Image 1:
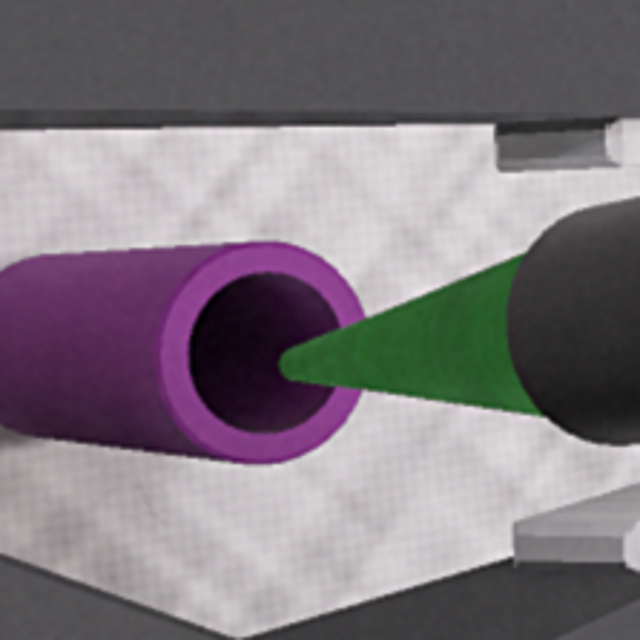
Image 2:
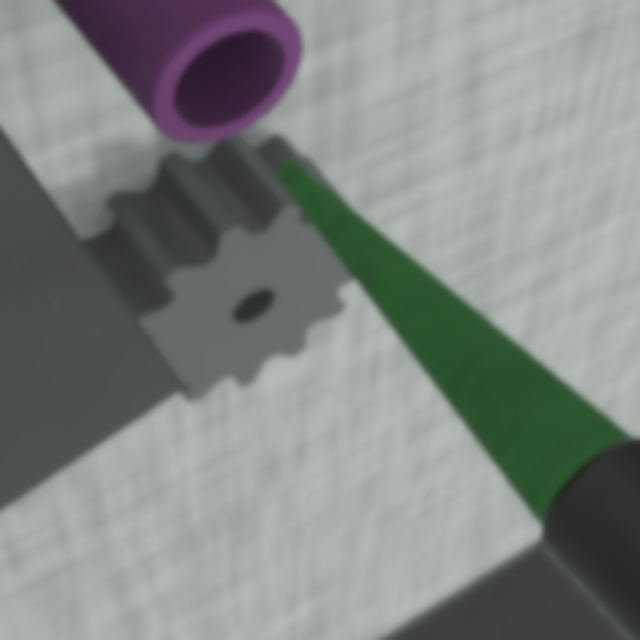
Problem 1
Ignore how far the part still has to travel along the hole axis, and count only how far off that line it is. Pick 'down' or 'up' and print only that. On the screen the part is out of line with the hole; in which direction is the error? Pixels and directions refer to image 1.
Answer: down
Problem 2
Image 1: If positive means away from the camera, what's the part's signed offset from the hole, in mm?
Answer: -4 mm
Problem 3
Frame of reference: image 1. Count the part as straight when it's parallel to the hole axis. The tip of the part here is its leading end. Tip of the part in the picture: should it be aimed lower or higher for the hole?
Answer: higher
